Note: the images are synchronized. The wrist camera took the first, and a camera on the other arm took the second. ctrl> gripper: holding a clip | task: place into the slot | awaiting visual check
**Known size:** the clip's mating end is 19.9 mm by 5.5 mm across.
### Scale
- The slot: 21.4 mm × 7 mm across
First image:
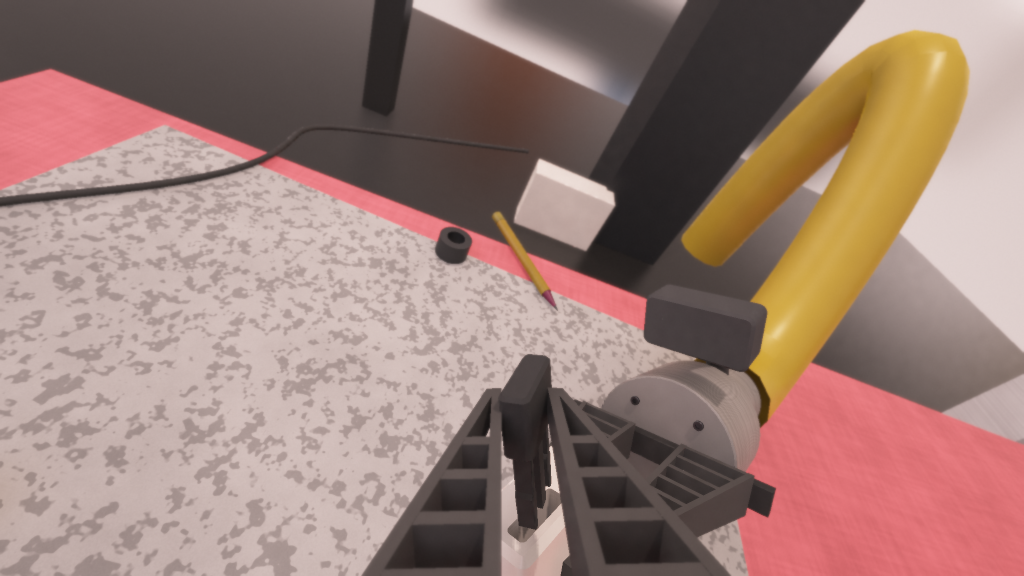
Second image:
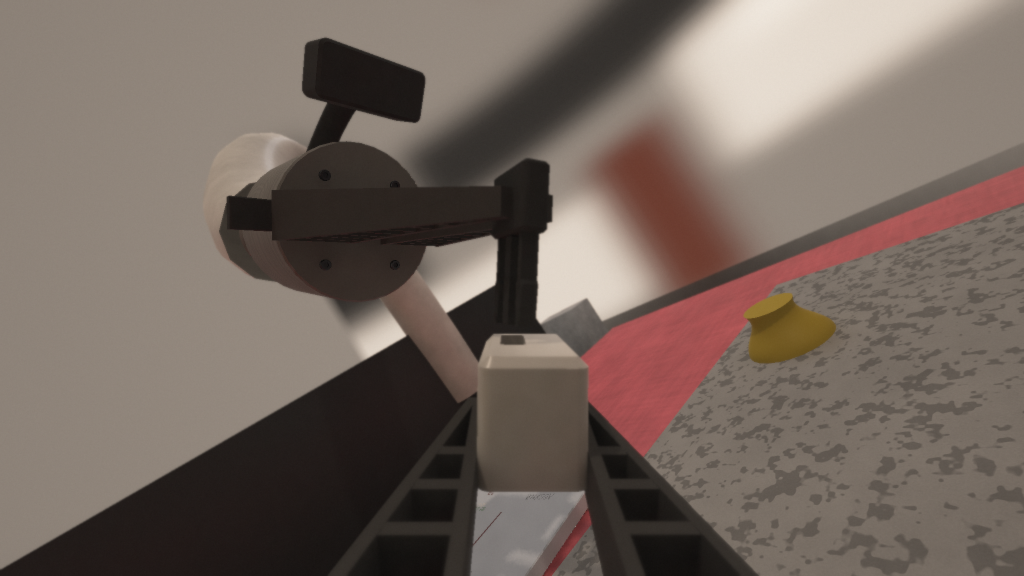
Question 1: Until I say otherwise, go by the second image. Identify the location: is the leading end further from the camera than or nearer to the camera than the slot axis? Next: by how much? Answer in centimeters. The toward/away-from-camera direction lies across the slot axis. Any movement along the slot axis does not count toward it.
0.0 cm
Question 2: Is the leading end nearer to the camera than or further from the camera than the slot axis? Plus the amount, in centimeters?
0.0 cm
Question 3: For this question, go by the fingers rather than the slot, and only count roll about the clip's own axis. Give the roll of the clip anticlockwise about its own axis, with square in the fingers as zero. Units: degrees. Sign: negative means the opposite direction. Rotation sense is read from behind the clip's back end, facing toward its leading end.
-20
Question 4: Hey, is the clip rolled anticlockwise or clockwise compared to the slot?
Anticlockwise
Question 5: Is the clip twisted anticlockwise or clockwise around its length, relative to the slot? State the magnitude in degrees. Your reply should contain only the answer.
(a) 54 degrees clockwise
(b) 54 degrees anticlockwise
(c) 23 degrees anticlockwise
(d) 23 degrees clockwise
c
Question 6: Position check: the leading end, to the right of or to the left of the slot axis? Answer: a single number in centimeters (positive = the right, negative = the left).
0.0
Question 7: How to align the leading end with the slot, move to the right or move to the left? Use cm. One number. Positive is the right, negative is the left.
0.0
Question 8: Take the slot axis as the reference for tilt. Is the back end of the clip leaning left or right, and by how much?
Right, 2°
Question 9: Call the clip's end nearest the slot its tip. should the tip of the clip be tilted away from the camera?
yes
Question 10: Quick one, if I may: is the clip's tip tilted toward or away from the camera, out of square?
Toward
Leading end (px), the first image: (536, 502)
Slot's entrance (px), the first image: (536, 513)
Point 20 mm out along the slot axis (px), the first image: (536, 461)
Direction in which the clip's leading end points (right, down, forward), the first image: [0.08, 0.94, 0.32]
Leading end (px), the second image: (513, 324)
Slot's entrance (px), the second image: (512, 339)
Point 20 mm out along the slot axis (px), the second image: (513, 269)
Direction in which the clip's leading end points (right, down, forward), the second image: [-0.04, 1.00, -0.04]
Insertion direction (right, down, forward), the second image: [-0.01, 1.00, -0.01]
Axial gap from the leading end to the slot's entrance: 0.4 cm
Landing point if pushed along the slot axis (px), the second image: (513, 339)
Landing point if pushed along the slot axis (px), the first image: (536, 513)
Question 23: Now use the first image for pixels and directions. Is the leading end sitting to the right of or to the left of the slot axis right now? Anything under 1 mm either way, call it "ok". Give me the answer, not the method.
ok
